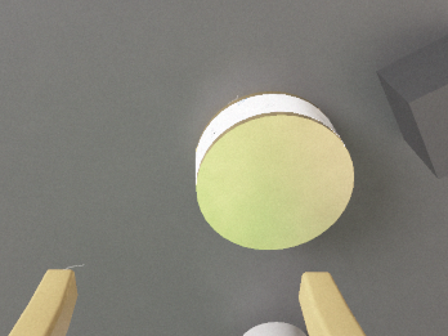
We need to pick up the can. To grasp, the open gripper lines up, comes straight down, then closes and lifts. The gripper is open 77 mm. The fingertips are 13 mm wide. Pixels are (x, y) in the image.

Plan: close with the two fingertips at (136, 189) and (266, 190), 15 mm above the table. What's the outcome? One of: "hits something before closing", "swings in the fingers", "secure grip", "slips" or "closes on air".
hits something before closing
